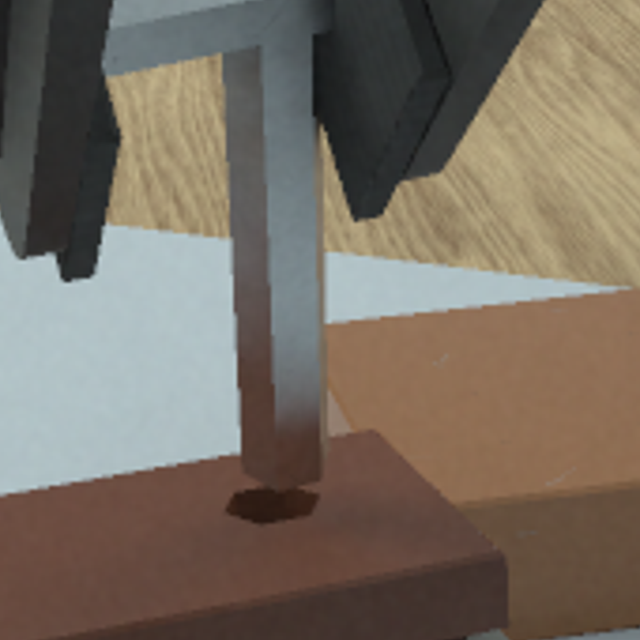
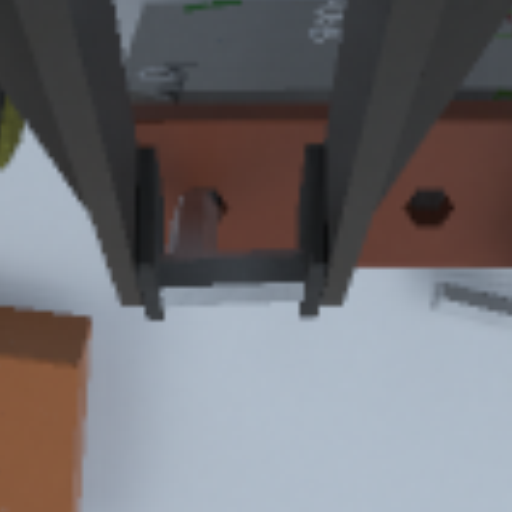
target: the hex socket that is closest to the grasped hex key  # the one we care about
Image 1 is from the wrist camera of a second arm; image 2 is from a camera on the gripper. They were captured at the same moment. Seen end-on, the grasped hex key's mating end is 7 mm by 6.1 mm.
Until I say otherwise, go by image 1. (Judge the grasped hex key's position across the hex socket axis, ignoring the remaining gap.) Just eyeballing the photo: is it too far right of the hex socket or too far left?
It's too far right.
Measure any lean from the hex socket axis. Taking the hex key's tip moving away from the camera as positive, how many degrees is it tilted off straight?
18.9°
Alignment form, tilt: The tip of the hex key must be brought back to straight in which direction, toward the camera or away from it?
The tip must be brought back 18.9° toward the camera.
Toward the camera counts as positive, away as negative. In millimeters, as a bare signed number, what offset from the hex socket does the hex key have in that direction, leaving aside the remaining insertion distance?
1.4
